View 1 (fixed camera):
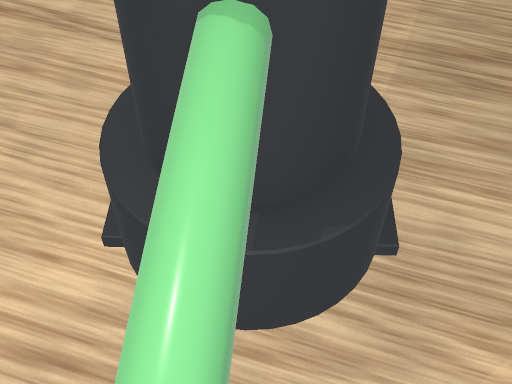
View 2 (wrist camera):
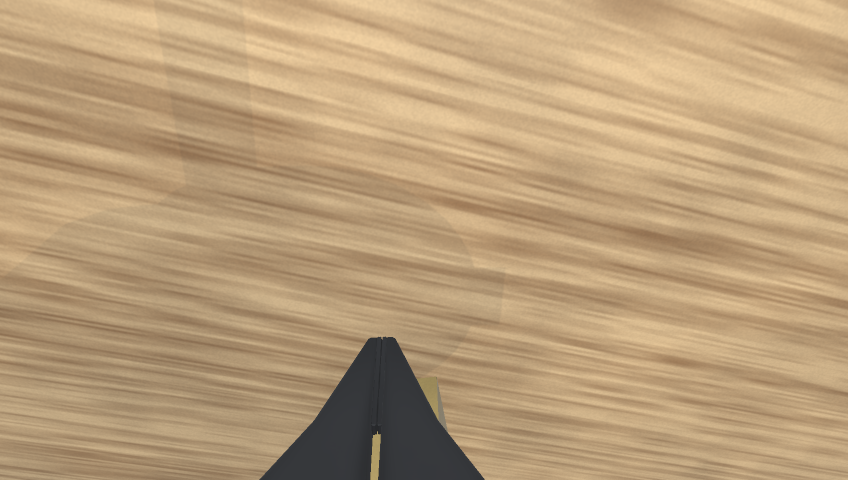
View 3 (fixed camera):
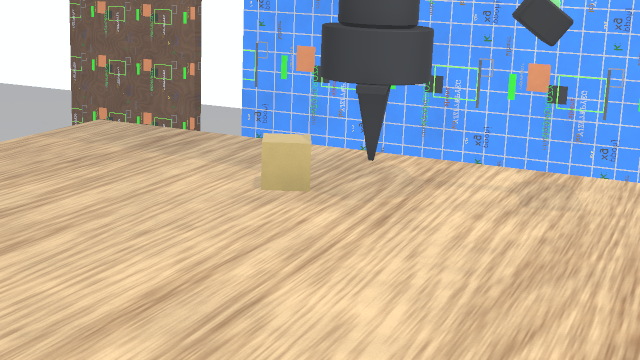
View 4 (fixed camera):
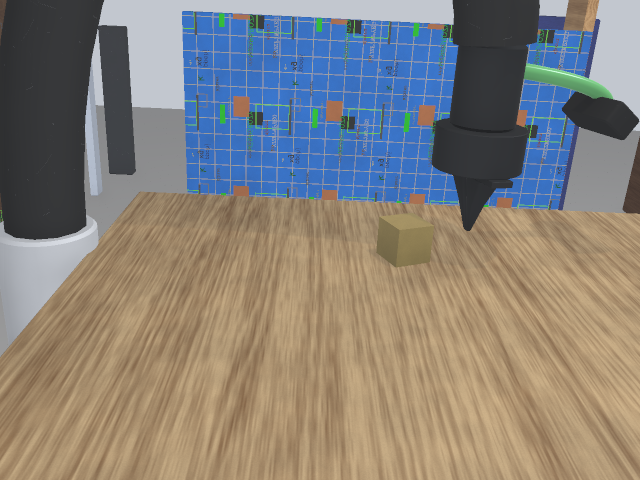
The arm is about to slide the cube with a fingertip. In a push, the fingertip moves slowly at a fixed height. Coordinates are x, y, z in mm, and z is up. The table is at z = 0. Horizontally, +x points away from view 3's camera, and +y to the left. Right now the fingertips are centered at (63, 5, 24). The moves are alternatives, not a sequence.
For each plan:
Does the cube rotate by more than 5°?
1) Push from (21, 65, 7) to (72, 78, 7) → Yes.
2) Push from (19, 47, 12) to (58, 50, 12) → Yes.
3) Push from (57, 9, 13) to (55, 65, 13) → Yes.
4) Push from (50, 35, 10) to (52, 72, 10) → Yes.
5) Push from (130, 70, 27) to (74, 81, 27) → Yes.
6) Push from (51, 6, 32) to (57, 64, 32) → Yes.
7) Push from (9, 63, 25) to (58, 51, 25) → Yes.
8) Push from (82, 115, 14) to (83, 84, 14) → Yes.
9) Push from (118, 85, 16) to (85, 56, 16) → Yes.
